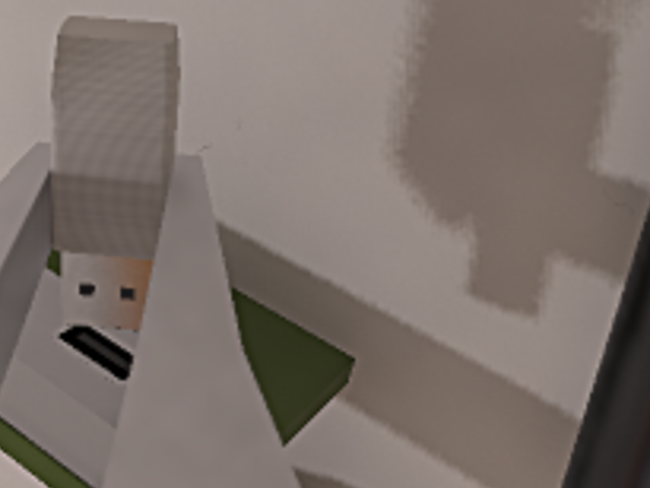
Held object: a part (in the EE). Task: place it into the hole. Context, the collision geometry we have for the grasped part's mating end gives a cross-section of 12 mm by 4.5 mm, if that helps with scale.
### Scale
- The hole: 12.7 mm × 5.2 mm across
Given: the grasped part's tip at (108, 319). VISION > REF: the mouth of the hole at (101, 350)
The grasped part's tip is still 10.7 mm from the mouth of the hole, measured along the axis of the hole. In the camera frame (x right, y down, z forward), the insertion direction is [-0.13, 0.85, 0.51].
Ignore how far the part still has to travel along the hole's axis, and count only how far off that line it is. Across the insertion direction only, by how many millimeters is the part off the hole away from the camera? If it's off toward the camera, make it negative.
-6 mm
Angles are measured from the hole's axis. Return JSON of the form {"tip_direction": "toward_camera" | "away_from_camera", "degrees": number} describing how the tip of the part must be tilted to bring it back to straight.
{"tip_direction": "away_from_camera", "degrees": 6}
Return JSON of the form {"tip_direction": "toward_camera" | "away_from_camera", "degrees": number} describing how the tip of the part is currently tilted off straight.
{"tip_direction": "toward_camera", "degrees": 6}
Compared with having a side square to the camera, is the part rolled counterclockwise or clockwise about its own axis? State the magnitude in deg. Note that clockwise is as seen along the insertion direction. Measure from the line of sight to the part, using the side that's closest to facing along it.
Clockwise, 7°
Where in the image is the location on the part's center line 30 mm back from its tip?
(116, 109)
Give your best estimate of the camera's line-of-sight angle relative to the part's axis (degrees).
56°
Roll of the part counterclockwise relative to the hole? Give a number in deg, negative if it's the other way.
33
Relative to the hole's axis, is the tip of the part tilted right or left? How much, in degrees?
Right, 5°
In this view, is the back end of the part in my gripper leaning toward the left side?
Yes
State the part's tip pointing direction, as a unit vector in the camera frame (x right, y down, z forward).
[-0.06, 0.90, 0.43]
